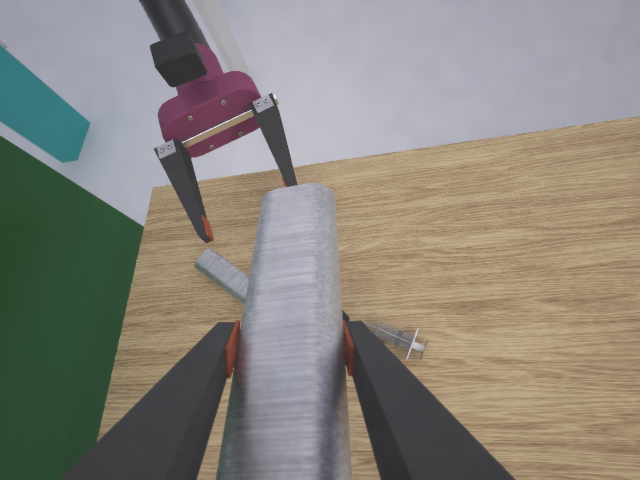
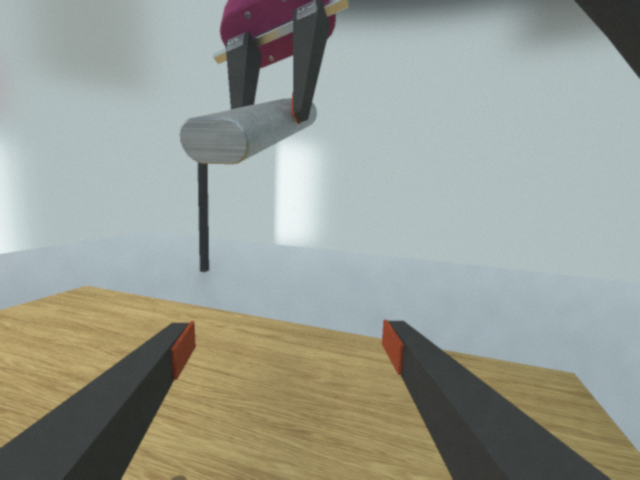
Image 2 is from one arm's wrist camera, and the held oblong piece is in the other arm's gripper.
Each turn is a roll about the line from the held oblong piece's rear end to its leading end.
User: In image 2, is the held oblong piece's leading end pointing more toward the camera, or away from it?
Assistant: toward

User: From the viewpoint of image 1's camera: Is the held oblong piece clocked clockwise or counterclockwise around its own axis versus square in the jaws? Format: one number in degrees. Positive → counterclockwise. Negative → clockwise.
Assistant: 16.4

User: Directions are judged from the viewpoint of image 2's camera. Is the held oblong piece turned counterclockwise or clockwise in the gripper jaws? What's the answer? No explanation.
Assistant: clockwise

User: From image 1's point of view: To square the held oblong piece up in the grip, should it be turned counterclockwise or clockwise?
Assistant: clockwise

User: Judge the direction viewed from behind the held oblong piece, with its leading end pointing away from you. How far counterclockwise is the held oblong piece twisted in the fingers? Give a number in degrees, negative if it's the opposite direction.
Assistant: 16.4
